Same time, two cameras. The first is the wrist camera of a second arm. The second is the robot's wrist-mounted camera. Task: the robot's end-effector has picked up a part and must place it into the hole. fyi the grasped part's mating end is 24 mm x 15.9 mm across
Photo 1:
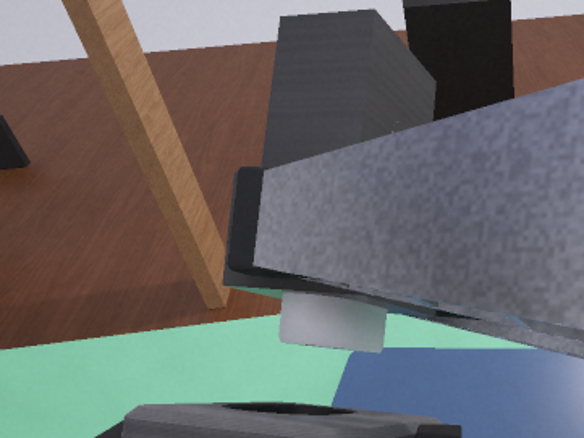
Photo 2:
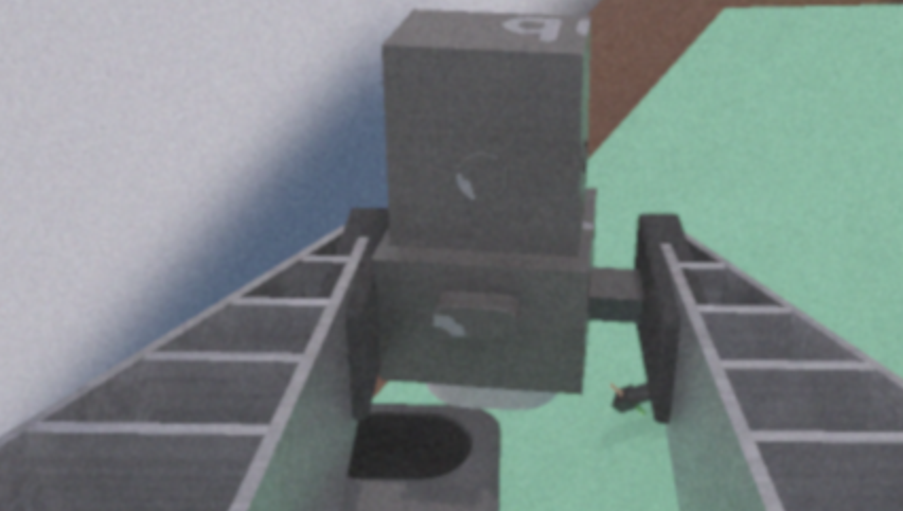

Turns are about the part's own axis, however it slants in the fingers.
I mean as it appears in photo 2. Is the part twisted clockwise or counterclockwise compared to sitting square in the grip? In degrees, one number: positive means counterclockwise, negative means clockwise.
-6
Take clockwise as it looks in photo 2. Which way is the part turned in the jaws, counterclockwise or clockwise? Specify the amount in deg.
6 degrees clockwise
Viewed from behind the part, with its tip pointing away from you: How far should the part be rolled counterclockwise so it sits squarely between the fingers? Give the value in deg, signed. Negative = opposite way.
6
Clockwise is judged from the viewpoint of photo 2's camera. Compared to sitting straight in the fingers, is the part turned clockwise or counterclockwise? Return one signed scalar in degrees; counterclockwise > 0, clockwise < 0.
-6
